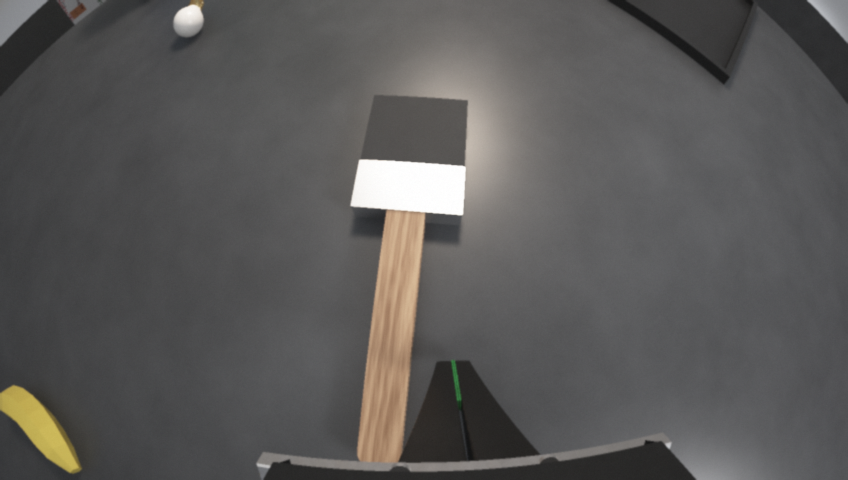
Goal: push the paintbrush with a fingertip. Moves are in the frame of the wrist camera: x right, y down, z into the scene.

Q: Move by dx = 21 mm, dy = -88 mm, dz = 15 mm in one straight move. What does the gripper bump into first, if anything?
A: Nothing

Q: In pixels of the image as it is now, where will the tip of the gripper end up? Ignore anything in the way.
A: (496, 165)
